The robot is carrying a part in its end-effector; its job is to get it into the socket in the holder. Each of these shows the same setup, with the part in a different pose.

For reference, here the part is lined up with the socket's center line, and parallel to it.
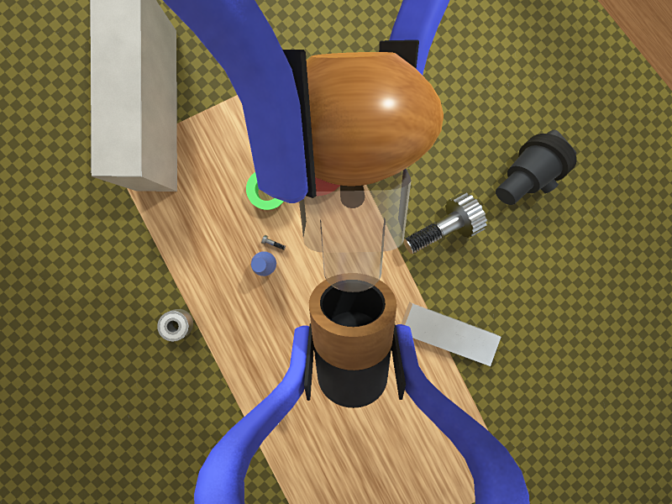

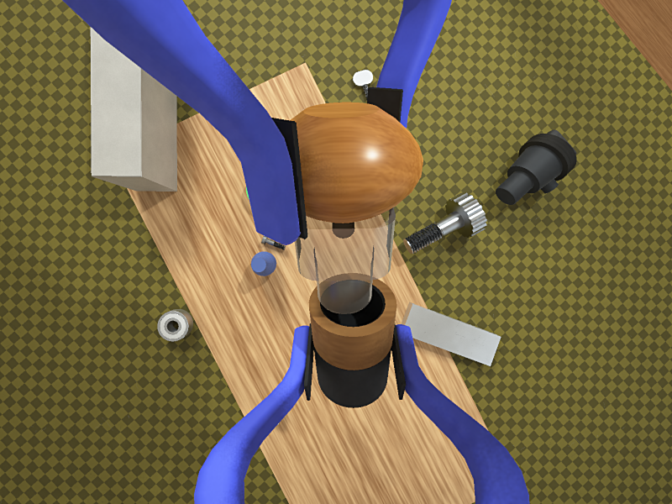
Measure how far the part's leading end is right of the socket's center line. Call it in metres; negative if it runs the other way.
-0.003
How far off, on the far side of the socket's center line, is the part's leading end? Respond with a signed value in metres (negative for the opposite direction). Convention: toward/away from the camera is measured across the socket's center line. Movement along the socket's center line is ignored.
0.001
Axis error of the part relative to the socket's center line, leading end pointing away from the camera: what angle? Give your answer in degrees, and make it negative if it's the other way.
0.0

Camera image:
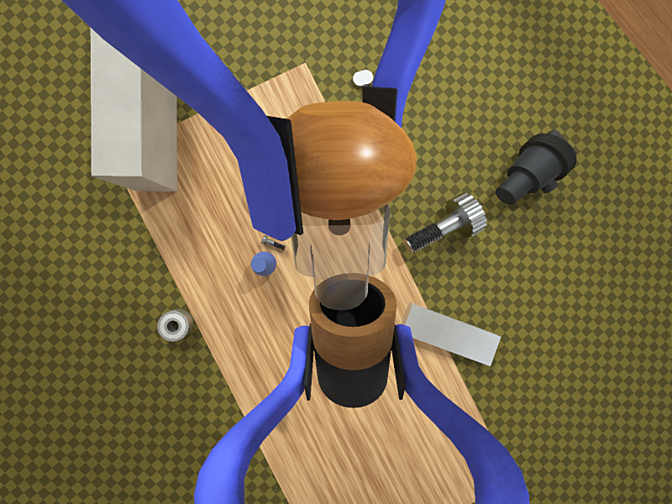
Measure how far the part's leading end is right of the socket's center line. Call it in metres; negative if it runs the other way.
-0.004
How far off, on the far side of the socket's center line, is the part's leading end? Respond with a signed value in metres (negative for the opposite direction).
0.003
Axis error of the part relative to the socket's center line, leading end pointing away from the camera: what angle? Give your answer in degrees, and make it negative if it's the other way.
0.0

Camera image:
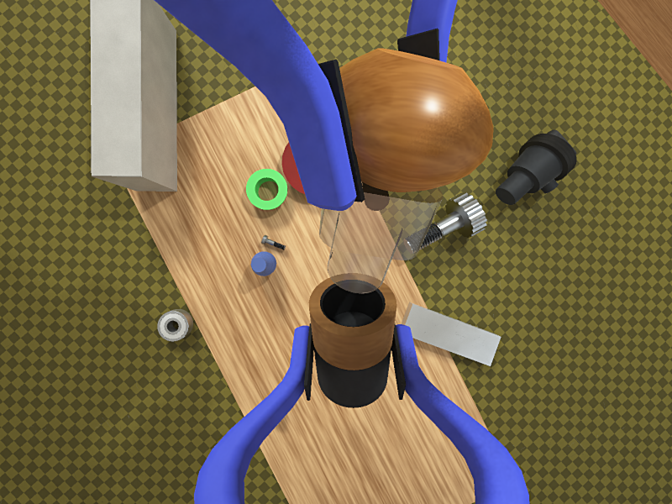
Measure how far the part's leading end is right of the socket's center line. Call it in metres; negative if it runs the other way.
0.001
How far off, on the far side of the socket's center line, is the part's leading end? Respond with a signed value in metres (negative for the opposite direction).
-0.001
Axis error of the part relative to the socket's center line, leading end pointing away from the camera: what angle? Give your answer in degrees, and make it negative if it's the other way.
1.8
